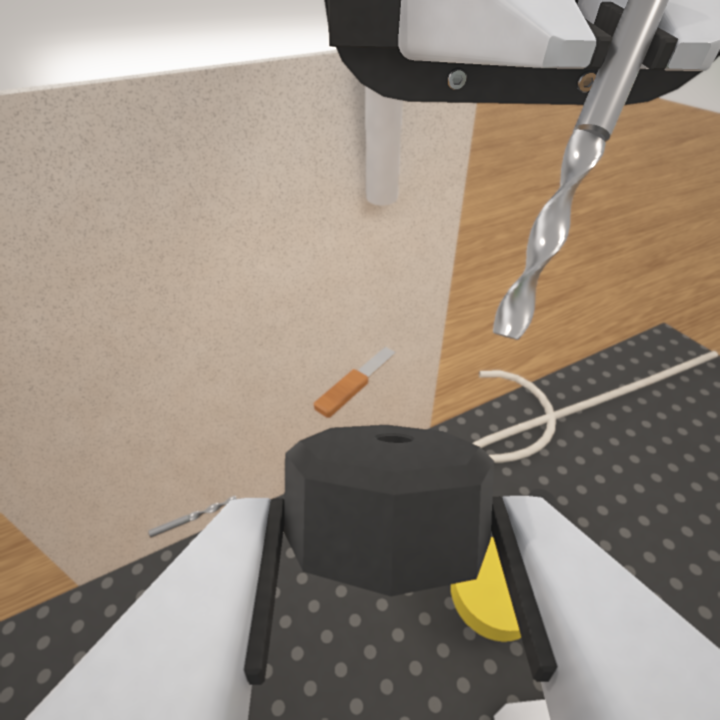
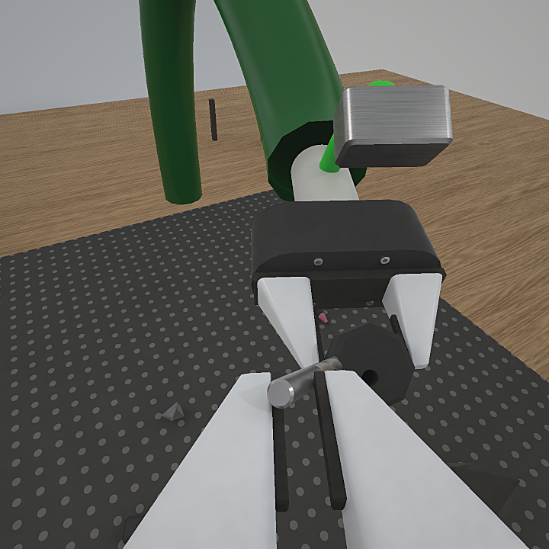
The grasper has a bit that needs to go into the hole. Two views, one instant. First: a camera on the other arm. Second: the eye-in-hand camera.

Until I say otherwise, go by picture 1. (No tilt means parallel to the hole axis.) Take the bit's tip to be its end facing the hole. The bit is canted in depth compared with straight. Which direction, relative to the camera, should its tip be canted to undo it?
Away from the camera

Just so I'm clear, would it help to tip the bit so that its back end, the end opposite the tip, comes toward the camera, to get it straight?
Yes

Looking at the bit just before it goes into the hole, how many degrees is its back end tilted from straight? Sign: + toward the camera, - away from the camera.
-5°

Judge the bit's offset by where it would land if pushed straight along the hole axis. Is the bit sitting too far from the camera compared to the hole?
No

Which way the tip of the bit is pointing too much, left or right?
It points too much to the left.

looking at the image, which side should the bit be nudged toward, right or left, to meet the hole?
left

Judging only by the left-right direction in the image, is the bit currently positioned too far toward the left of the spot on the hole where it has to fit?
No
